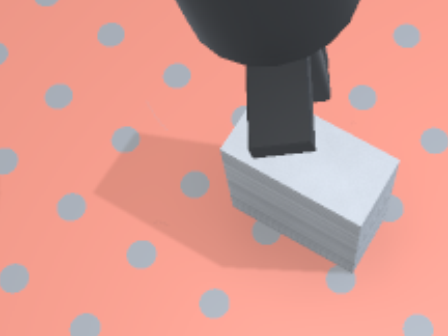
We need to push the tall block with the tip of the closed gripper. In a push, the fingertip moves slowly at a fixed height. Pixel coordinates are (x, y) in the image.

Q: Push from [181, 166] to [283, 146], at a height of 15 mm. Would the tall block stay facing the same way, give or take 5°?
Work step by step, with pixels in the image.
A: In the image, it goes mostly right.
The center of mass is at [309, 185]. Projected to the push's height, it's at [309, 201].
The push's line passes above the center of mass.
Pushing right, above the center of mass, turns it clockwise.
Answer: No.
